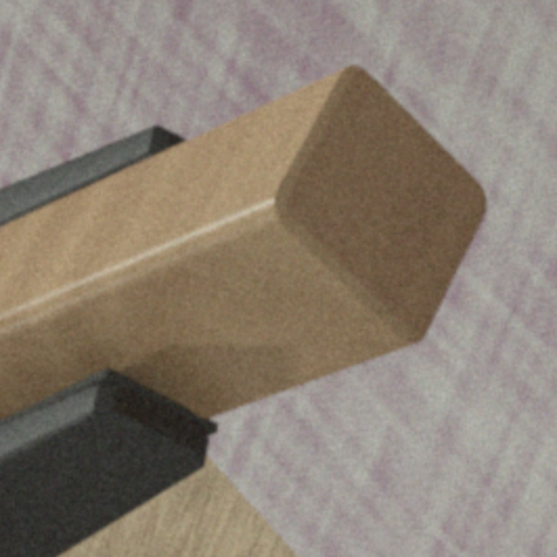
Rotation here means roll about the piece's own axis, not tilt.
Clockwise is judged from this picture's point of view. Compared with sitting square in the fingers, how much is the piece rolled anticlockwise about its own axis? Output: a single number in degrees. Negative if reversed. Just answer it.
-16
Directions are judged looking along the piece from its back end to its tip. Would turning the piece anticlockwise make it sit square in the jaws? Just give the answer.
No
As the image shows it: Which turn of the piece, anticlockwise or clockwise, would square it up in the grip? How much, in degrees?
Anticlockwise, 16°
